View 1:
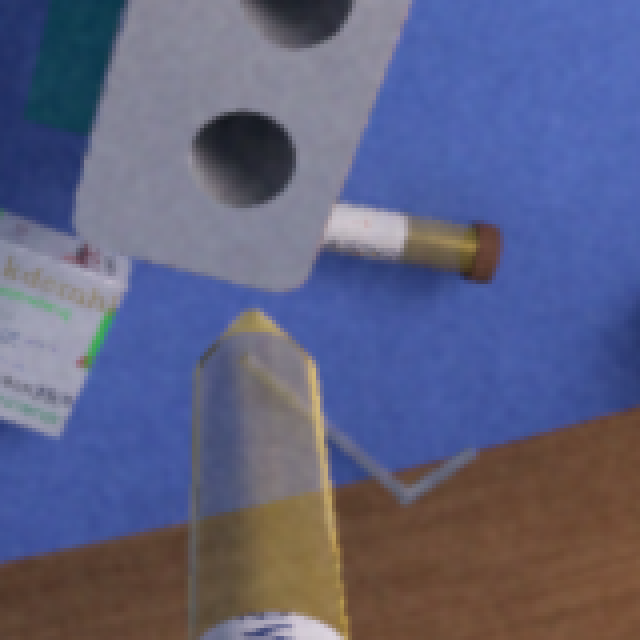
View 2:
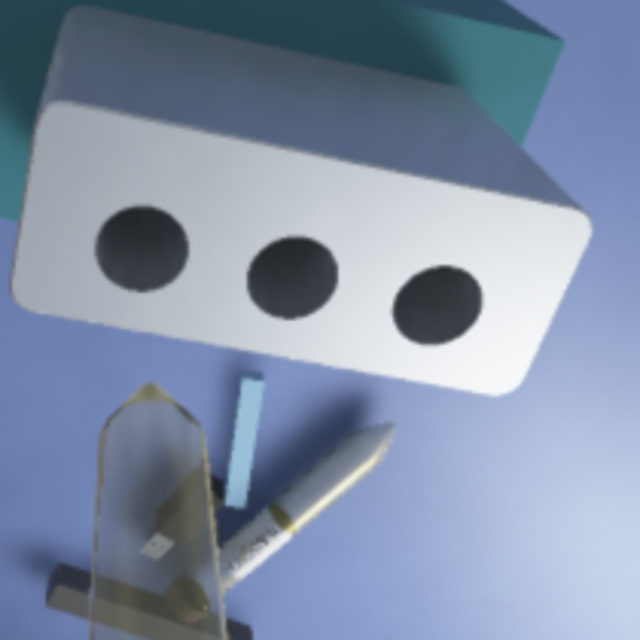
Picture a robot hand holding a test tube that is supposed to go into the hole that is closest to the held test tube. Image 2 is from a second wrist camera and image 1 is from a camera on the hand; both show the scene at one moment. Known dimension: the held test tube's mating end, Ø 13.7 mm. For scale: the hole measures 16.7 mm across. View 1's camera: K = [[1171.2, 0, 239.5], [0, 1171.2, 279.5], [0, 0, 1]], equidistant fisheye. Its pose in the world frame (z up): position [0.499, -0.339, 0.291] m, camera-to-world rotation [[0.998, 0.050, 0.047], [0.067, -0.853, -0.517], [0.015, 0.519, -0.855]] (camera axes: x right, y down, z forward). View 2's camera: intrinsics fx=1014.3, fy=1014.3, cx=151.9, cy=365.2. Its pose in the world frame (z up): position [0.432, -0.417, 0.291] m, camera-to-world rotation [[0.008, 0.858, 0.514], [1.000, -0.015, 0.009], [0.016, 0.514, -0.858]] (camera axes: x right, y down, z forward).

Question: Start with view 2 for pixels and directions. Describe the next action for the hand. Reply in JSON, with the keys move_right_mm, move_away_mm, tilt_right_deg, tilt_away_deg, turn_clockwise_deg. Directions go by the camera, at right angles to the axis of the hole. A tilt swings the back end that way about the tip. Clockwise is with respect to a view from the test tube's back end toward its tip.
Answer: {"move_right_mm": -0.8, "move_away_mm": -0.3, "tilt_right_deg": 0, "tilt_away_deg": 0, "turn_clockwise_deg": 0}
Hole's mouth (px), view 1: [242, 160]
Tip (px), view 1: [252, 321]
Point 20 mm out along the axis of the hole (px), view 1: [244, 221]
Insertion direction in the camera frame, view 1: [-0.01, -0.52, 0.85]
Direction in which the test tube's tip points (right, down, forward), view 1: [-0.02, -0.52, 0.86]
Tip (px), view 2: [150, 392]
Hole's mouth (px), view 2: [142, 249]
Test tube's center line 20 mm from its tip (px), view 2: [152, 482]
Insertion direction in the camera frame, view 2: [-0.02, -0.51, 0.86]
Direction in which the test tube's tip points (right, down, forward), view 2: [-0.02, -0.52, 0.86]
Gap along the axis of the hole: 46.5 mm
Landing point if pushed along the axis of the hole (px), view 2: [146, 251]
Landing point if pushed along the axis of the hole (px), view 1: [245, 155]
